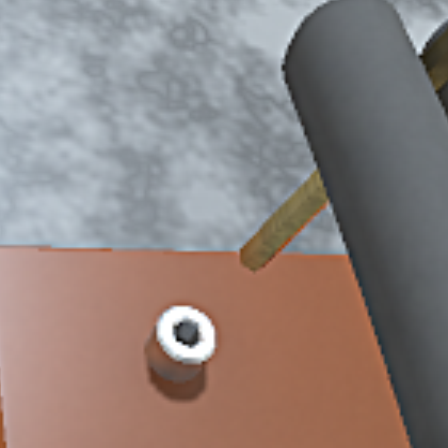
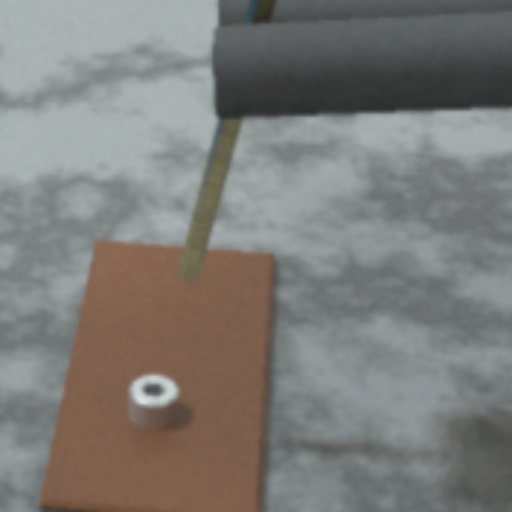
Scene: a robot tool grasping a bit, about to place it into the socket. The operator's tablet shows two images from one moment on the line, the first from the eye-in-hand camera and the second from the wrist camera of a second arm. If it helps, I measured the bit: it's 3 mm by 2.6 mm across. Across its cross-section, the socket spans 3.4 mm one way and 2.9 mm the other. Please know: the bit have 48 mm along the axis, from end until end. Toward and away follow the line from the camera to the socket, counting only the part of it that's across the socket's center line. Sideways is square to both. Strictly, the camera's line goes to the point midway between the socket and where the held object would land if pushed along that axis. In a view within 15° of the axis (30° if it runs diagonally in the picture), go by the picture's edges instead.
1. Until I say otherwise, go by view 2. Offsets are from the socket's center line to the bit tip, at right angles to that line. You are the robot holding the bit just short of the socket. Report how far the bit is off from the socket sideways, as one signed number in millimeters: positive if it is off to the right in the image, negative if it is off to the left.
+3.6 mm
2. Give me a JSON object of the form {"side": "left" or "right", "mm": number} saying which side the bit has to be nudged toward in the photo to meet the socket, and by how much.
{"side": "left", "mm": 3.6}
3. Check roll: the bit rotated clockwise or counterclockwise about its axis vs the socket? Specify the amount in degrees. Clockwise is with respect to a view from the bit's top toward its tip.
Hard to tell from this view: somewhere between 10° clockwise and 20° counterclockwise. A closer look or another angle would help.
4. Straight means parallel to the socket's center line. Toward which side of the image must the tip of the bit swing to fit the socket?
Right
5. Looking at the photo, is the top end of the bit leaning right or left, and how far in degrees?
Right, 10°
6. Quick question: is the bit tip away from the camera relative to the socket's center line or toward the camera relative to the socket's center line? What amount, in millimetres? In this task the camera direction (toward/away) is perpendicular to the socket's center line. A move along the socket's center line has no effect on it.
Toward, 1.7 mm
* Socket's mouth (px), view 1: (187, 332)
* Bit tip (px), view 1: (251, 258)
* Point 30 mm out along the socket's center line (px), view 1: (293, 168)
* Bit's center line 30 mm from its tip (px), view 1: (401, 105)
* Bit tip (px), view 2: (187, 276)
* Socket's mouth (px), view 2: (154, 388)
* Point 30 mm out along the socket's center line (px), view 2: (164, 209)
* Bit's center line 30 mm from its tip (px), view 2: (243, 74)
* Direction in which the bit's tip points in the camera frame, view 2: [-0.16, 0.72, 0.67]
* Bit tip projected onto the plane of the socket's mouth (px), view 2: (179, 397)
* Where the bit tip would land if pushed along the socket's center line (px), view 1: (180, 363)
